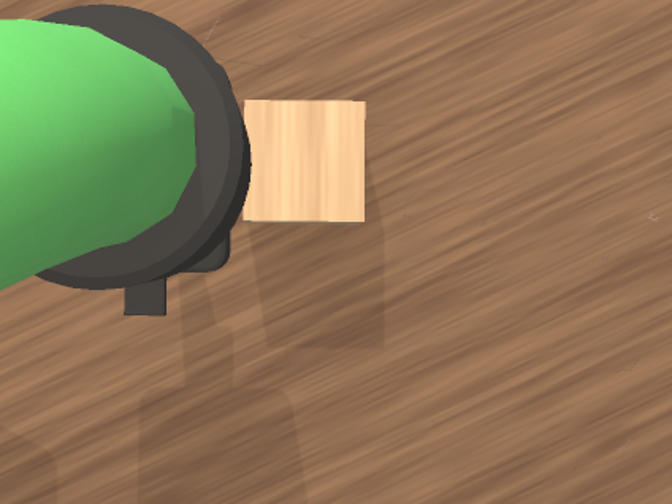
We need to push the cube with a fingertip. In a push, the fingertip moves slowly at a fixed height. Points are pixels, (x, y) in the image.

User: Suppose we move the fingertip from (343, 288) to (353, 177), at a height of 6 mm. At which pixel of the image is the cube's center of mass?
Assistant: (303, 165)

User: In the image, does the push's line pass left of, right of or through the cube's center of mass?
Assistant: Right of it

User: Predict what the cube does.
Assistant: It slides, and turns counterclockwise by about 45° (seen from above).
